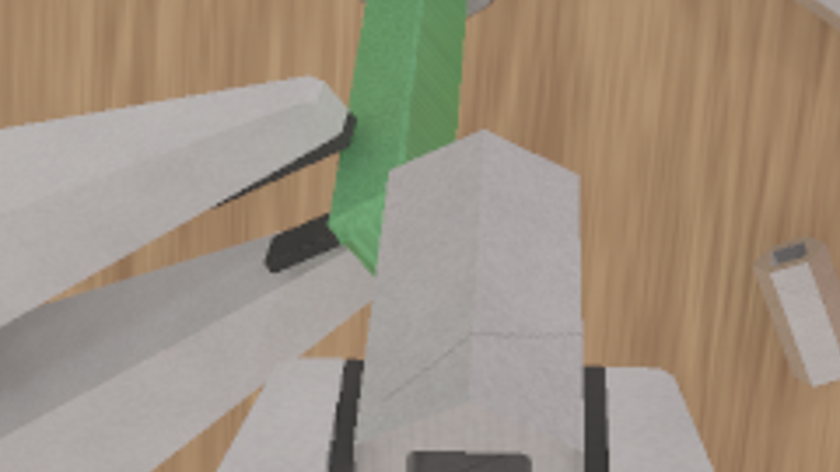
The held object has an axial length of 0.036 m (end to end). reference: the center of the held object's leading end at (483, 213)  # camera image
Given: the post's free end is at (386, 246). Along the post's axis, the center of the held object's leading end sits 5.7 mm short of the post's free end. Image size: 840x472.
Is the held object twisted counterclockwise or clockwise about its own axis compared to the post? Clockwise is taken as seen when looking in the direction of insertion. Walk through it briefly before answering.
Across its leading end, its midline runs from (390, 211) to (576, 216)
Matched to the post, that would run from (407, 252) to (562, 174)
So it's rolled about 34° clockwise
Answer: Clockwise
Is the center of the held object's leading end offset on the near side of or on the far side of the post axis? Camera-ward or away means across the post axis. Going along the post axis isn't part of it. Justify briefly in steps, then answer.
Leading end at (483, 213), post at (386, 246)
Gap along the axis ≈ 5.7 mm
Pushed straight on, it lands at (485, 177)
Its miss has a component of 76.9 px to the near side
Scale that way ≈ 7.62 px/mm
Offset = 76.9 / 7.62 = 10.1 mm
Answer: Near side
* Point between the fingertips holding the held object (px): (474, 379)
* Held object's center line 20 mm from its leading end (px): (476, 357)
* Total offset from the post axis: 13.8 mm
